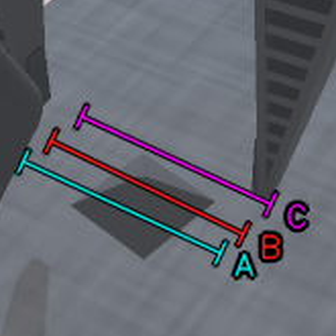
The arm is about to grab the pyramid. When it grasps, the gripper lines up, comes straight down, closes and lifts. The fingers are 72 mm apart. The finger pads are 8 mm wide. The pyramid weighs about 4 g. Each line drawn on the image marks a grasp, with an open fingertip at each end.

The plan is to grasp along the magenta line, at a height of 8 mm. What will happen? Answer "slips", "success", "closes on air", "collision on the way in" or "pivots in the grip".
closes on air
